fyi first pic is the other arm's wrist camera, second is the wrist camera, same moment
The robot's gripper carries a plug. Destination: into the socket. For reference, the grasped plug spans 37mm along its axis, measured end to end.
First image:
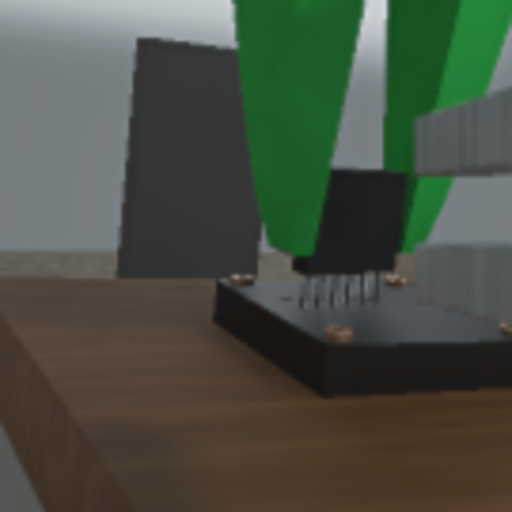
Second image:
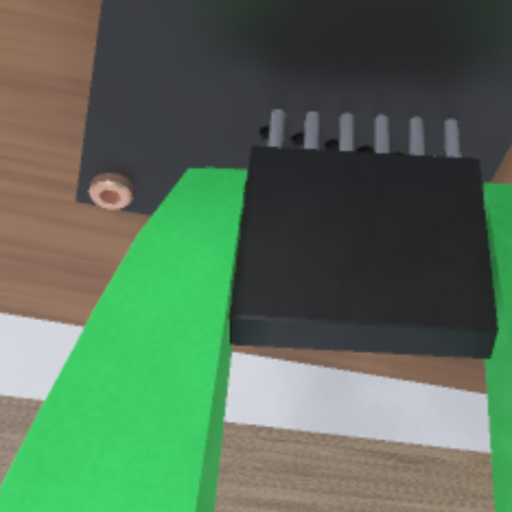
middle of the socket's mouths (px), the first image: (327, 299)
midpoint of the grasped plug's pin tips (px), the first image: (339, 305)
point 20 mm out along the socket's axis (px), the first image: (336, 228)
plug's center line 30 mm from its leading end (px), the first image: (354, 196)
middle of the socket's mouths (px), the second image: (350, 150)
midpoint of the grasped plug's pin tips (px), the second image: (364, 118)
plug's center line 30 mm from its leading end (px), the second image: (362, 289)
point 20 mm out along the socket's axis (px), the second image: (347, 258)
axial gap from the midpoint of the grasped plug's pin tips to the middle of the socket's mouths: 0.2 mm
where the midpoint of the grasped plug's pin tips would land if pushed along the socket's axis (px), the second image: (364, 118)
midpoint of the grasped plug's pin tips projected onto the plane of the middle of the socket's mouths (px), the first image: (339, 306)
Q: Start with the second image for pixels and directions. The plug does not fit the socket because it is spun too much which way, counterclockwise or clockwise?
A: counterclockwise
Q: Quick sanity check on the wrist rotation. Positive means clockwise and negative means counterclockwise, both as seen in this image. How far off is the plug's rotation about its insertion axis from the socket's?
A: -12°
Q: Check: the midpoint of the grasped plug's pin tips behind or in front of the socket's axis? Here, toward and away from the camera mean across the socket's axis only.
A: in front
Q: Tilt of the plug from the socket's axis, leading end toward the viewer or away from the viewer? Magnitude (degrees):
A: away, 1°
